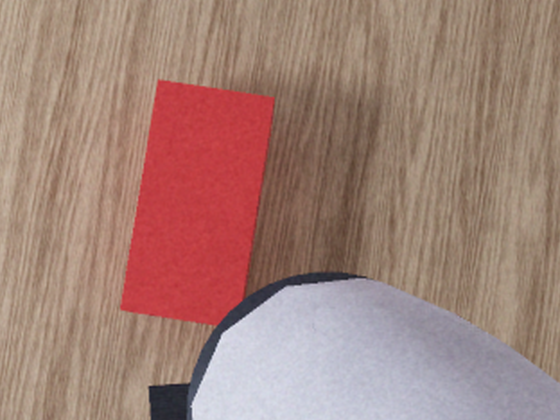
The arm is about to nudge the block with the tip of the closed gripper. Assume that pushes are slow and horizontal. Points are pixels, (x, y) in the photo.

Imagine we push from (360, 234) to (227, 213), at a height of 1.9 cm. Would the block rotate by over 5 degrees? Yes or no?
No
